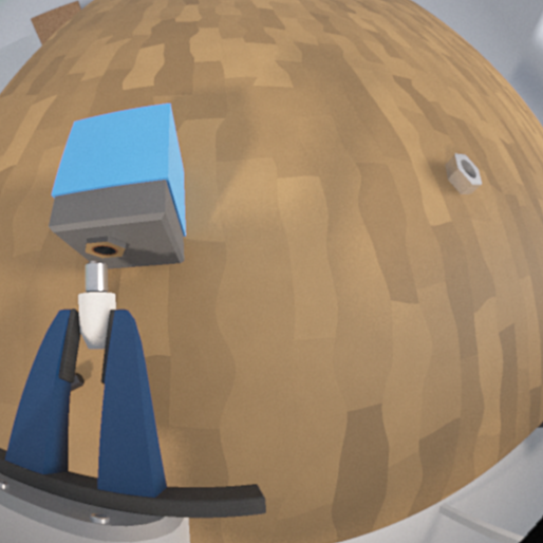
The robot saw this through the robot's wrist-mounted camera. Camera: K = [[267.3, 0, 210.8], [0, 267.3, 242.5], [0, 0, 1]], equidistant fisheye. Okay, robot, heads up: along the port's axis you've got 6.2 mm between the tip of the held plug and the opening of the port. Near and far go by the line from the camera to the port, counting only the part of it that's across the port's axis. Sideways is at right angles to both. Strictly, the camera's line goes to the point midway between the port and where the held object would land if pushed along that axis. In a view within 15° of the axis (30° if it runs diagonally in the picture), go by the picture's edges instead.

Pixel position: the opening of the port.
(104, 250)
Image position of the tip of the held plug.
(96, 262)
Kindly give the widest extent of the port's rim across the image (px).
23
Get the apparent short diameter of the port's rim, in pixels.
9
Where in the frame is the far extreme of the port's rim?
(104, 254)
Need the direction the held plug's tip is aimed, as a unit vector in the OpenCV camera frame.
[-0.11, -0.95, 0.28]
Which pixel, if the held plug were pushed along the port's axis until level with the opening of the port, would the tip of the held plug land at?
(97, 249)
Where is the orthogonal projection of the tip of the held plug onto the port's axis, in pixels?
(103, 263)
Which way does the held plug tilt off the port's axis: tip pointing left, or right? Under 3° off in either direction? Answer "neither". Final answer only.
Left
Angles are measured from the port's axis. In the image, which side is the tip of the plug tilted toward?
Left
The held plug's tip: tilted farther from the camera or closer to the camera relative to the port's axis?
Closer
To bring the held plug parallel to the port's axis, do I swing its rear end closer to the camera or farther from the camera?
Closer
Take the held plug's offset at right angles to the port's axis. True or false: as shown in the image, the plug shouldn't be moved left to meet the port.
True
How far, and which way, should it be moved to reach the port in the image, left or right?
3 mm right
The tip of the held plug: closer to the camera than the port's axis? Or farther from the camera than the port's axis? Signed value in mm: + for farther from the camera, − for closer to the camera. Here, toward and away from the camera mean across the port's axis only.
-1
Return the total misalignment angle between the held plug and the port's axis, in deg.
7
